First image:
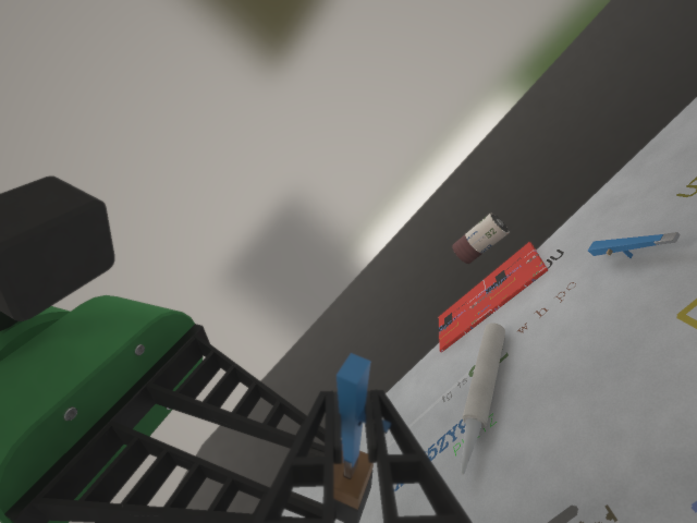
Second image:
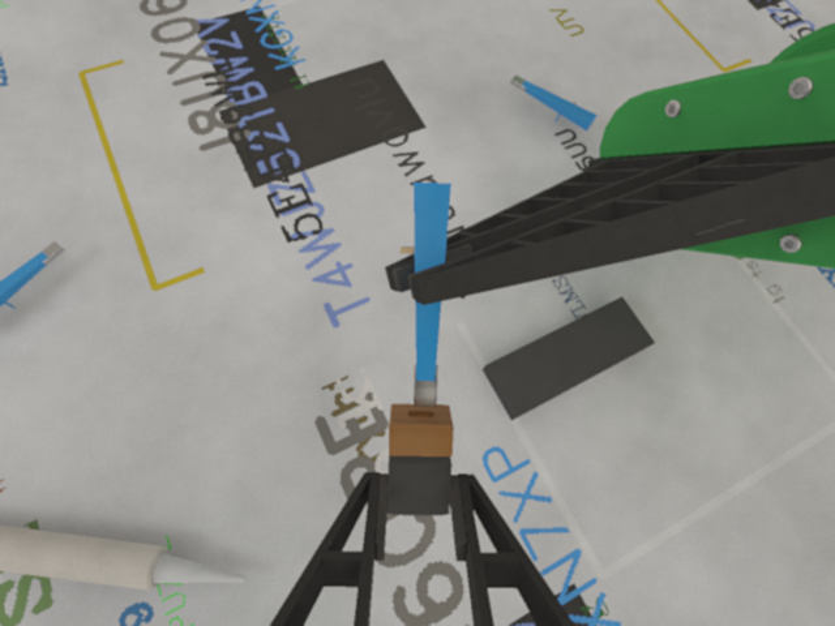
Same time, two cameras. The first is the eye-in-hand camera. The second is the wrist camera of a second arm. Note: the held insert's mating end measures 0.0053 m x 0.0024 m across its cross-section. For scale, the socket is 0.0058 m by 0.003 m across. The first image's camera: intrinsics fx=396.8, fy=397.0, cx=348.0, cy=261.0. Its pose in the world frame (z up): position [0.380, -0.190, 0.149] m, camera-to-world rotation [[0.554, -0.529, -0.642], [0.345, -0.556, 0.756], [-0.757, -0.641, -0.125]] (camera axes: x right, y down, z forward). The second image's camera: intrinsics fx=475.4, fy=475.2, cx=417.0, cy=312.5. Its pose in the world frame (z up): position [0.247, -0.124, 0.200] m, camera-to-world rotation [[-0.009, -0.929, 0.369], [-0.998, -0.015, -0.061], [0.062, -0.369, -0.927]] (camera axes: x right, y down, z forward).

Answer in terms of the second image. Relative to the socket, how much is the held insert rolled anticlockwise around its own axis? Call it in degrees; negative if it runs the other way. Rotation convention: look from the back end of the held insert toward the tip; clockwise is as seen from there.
-5
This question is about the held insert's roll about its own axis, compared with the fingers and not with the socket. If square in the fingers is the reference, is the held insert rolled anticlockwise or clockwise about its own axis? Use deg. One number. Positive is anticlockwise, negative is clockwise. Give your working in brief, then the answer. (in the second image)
Across its tip, its midline runs from (413, 403) to (436, 405)
Square in the fingers, that would run from (414, 406) to (435, 402)
So it's rolled about 29° clockwise
=> -29
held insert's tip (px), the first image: (351, 469)
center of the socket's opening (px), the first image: (350, 469)
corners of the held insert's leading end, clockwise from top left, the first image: (351, 460), (358, 463), (350, 479), (343, 475)
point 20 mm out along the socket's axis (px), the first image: (350, 434)
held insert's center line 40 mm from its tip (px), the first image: (353, 391)
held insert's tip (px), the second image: (425, 404)
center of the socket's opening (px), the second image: (420, 413)
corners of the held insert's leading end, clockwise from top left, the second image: (413, 401), (436, 402), (436, 407), (413, 406)
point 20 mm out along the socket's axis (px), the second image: (423, 329)
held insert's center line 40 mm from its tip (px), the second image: (431, 227)
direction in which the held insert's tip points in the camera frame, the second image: [-0.03, 0.97, 0.24]
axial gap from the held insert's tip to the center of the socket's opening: 2.0 mm
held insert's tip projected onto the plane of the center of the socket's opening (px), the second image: (424, 412)
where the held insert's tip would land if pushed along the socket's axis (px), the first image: (351, 472)
